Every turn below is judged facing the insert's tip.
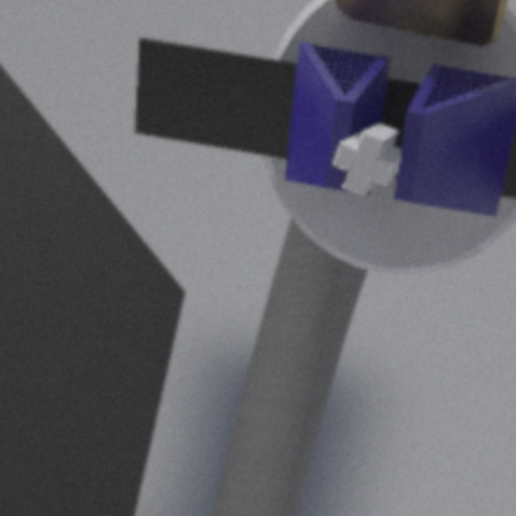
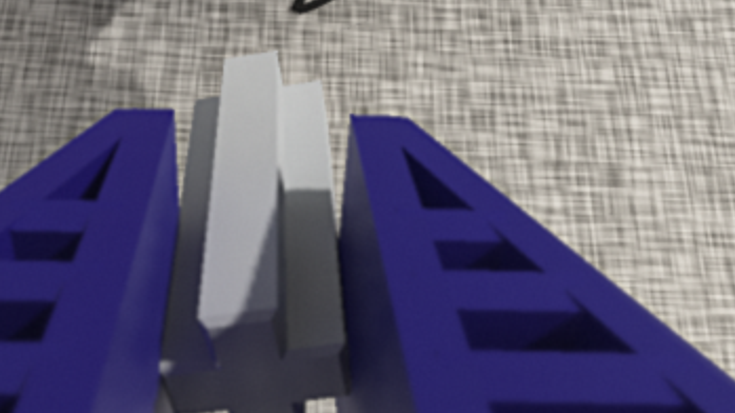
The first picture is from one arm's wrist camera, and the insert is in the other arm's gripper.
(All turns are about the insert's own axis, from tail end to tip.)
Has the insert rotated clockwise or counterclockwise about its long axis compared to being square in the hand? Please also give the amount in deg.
12° clockwise
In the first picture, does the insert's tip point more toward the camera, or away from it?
Toward
